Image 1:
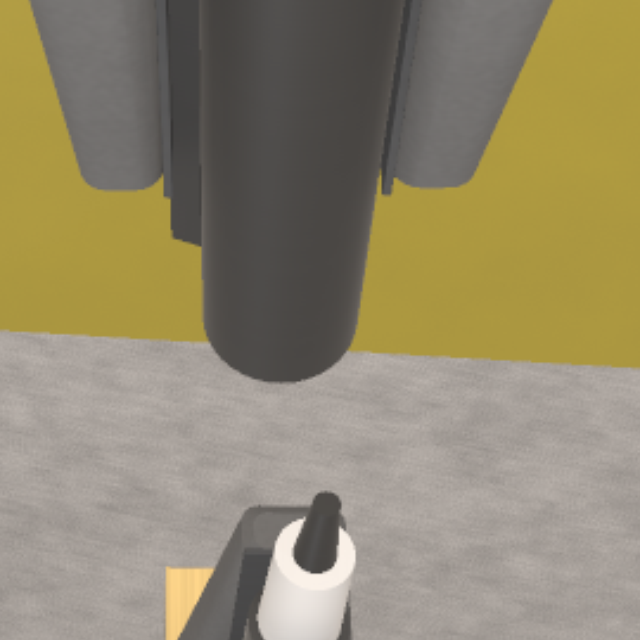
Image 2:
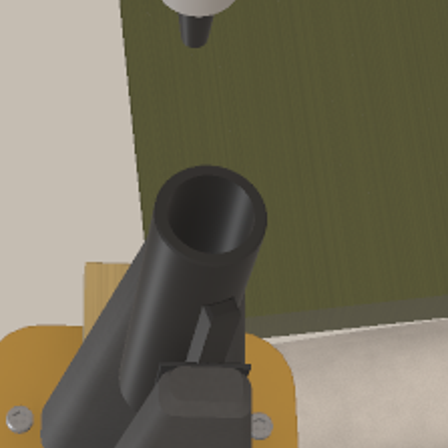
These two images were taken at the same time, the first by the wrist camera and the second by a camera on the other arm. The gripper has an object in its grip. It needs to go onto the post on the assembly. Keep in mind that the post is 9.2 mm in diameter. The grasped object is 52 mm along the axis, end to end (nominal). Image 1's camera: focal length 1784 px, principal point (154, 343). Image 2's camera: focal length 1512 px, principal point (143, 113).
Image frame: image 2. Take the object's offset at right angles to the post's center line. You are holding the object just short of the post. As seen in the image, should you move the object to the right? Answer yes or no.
No
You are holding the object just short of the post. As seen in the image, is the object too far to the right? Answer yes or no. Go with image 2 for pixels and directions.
Yes
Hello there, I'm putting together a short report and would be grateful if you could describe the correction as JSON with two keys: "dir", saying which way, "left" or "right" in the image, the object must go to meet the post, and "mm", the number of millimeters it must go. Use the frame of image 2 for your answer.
{"dir": "left", "mm": 3}
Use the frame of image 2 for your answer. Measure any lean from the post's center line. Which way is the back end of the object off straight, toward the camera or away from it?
Toward the camera, by 4.0°.
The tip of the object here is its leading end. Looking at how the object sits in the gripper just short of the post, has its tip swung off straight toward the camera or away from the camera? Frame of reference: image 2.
Its tip has swung 4.0° away from the camera.
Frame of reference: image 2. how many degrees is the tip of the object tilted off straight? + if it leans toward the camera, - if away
-4.0°
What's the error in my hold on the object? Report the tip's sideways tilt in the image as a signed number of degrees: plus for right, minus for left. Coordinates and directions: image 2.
4.9°
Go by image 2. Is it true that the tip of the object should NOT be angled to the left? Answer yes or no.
no
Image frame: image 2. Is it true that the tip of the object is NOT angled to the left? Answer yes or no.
yes
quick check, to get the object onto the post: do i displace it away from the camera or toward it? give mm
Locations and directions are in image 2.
away from the camera, 7 mm
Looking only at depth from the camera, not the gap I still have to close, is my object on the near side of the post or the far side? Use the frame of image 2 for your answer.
It's on the near side.
